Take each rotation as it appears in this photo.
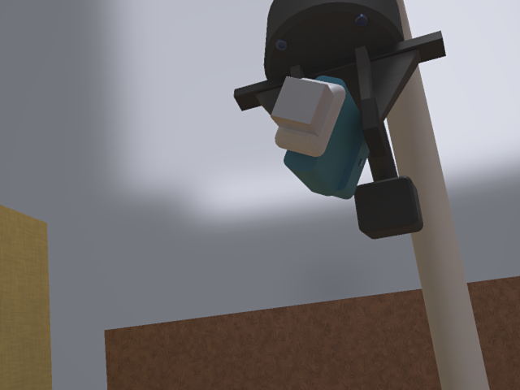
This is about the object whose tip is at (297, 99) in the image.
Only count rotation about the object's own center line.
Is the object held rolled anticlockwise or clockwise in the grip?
Clockwise
